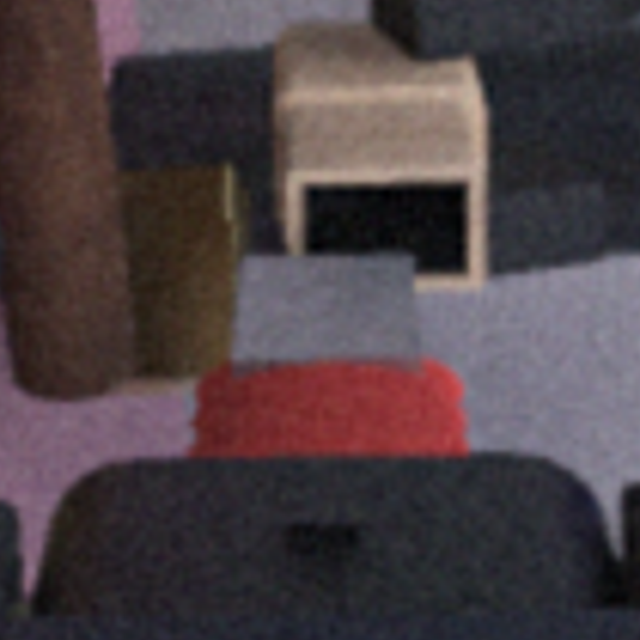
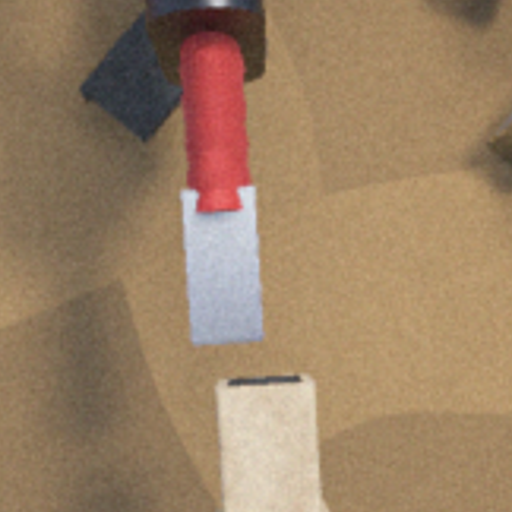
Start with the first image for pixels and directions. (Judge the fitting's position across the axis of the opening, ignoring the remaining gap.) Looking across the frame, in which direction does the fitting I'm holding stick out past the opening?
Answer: To the left.

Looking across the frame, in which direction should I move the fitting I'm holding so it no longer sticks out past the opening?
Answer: To the right.

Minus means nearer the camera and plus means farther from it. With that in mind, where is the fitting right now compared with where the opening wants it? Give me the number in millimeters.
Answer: +4.3 mm
